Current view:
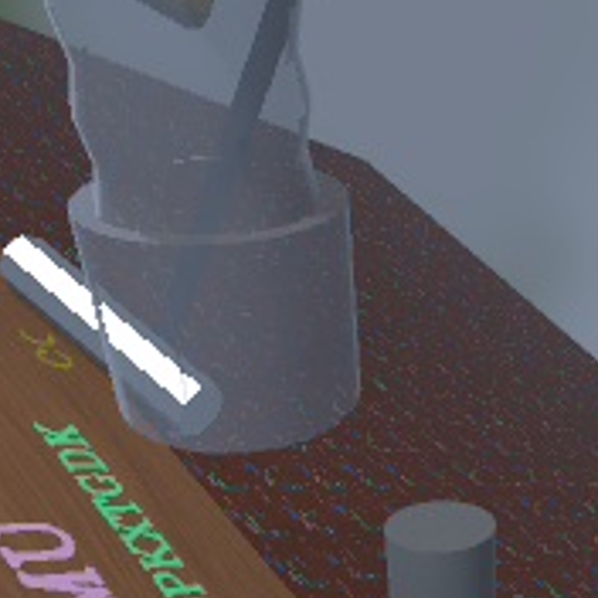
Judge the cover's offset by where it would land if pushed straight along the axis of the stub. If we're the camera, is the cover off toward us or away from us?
away from us

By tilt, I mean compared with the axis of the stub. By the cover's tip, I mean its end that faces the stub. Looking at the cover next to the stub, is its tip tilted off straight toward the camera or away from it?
Its tip is tilted off away from the camera.

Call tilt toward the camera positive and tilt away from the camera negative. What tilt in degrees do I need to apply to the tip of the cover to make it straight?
+8°

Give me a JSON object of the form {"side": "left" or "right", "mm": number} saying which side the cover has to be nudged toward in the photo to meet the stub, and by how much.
{"side": "right", "mm": 14}

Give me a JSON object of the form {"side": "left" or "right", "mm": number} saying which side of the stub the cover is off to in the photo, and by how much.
{"side": "left", "mm": 14}
